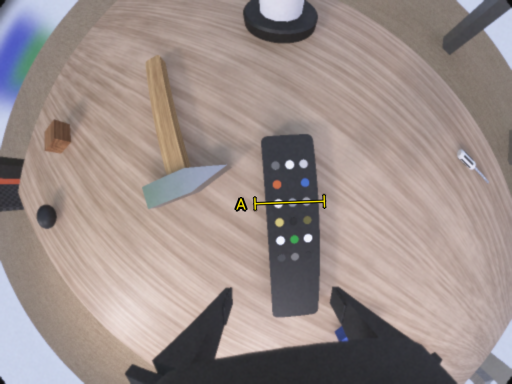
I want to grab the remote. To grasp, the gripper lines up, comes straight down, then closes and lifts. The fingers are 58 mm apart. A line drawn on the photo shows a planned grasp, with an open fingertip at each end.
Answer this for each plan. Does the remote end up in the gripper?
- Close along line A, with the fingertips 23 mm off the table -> No.
